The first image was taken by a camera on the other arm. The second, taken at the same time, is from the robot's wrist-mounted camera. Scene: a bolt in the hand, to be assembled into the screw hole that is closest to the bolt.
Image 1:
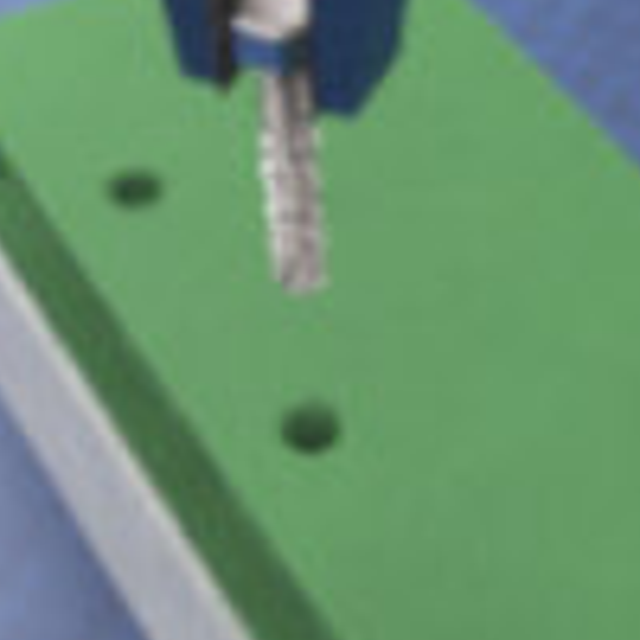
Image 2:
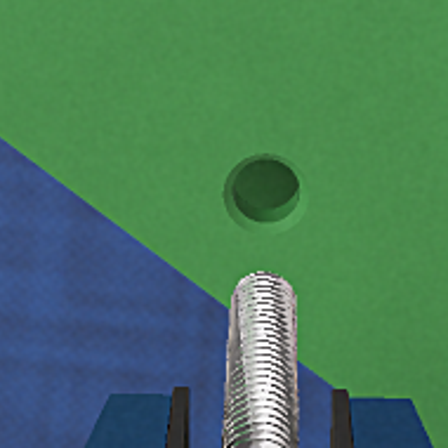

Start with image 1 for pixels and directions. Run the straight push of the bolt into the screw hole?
Yes. It's lined up and straight, so push it straight in.
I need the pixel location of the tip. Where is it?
(300, 277)
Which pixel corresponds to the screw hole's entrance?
(311, 427)
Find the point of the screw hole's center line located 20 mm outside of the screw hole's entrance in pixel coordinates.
(302, 308)
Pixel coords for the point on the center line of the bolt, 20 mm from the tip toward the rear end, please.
(290, 145)
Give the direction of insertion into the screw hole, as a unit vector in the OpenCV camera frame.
[0.03, 0.77, 0.63]
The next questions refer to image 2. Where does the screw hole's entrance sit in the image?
(266, 194)
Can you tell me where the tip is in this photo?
(263, 300)
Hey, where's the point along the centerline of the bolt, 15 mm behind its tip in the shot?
(261, 385)
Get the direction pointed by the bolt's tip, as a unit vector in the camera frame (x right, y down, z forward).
[0.02, -0.18, 0.98]
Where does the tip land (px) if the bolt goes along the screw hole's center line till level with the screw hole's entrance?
(266, 194)
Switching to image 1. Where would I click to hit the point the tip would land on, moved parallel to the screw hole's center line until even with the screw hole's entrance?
(311, 426)
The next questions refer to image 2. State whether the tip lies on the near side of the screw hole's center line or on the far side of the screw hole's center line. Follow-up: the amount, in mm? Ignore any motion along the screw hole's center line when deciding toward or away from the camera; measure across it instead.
0 mm
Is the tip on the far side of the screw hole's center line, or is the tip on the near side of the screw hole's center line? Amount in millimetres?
0 mm
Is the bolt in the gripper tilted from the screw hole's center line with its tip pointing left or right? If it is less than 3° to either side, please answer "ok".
ok
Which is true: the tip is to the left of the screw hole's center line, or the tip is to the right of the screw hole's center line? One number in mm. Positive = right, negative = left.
0
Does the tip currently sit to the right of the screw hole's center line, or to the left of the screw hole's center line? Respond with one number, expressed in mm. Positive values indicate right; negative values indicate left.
0
